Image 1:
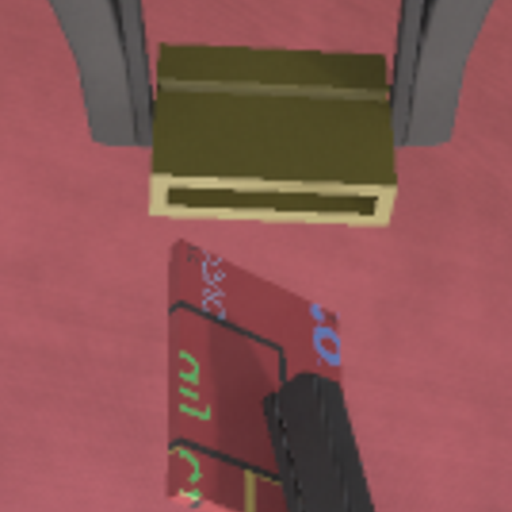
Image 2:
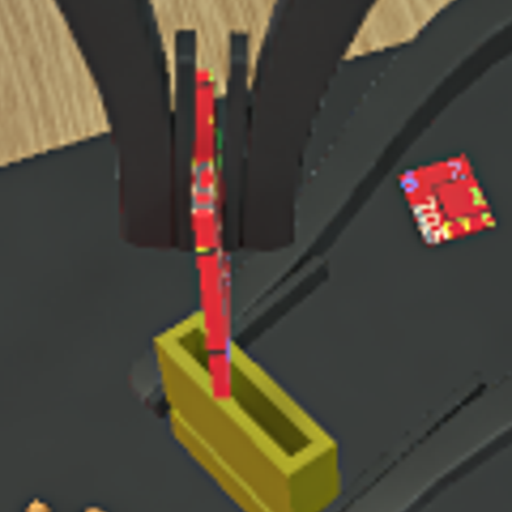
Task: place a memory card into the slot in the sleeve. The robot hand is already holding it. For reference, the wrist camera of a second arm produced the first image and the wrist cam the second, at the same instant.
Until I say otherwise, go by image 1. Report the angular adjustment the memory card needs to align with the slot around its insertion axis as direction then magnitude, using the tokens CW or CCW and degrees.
CCW 36
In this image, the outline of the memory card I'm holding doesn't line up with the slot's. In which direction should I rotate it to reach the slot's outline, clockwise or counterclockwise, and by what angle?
Counterclockwise, 36°.
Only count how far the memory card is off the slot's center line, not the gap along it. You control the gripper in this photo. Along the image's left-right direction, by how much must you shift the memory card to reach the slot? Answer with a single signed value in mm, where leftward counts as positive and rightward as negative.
-2.0 mm
